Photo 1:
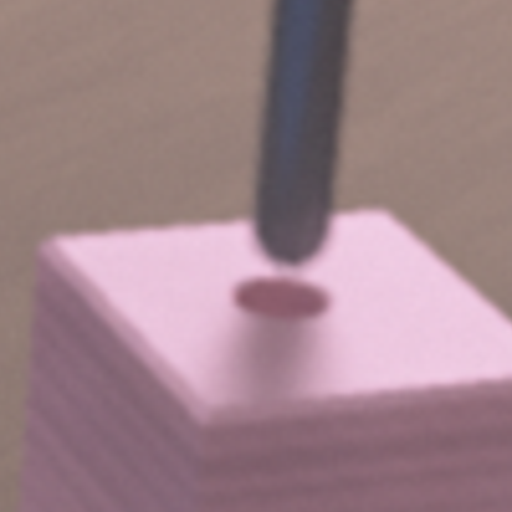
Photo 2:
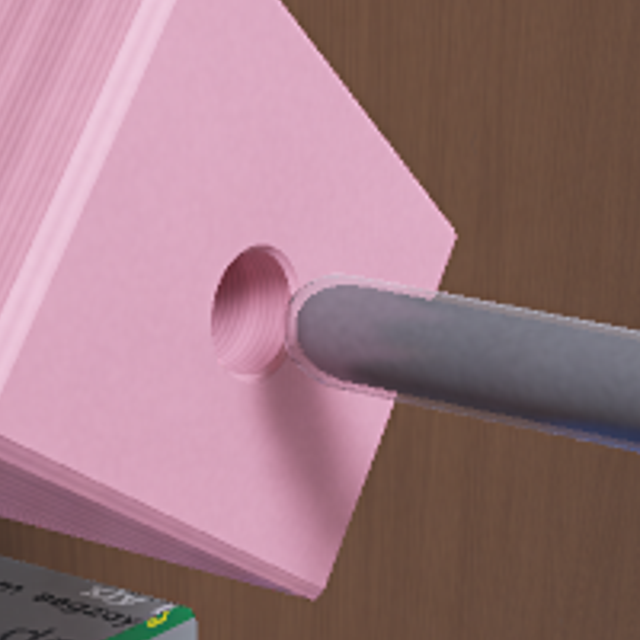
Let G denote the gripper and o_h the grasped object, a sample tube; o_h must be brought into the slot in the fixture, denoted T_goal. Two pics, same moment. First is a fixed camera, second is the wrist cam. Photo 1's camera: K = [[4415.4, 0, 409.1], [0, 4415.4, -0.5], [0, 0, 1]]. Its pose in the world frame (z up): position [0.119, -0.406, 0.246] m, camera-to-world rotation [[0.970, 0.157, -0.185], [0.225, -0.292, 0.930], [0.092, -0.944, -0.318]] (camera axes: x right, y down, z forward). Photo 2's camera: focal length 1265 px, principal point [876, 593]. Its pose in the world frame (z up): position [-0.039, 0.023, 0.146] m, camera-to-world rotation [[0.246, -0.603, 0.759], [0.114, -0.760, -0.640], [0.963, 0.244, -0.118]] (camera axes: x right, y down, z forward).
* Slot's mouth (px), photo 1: [281, 297]
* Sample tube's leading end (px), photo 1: [287, 271]
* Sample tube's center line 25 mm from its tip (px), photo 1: [311, 19]
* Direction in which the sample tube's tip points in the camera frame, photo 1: [-0.10, 0.95, 0.28]
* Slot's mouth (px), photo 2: [258, 314]
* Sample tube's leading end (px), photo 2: [294, 322]
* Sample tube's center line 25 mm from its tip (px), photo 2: [608, 385]
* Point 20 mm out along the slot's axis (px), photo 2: [506, 374]
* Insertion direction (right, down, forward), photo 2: [-0.96, -0.24, 0.12]
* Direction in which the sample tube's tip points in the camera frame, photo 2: [-0.97, -0.21, 0.14]
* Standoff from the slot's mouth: 3 mm
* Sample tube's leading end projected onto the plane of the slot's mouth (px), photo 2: [260, 314]
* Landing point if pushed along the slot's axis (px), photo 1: [284, 298]

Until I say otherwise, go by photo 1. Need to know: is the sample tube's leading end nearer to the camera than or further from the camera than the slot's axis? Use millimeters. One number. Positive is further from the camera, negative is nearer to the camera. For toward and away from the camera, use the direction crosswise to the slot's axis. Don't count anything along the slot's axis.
0

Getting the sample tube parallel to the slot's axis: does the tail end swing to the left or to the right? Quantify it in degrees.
0°

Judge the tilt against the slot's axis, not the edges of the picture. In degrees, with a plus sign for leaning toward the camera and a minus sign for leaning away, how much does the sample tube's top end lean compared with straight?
-2°

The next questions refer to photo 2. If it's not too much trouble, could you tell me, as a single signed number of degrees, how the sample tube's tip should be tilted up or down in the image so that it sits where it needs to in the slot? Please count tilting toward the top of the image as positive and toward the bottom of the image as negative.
+2°
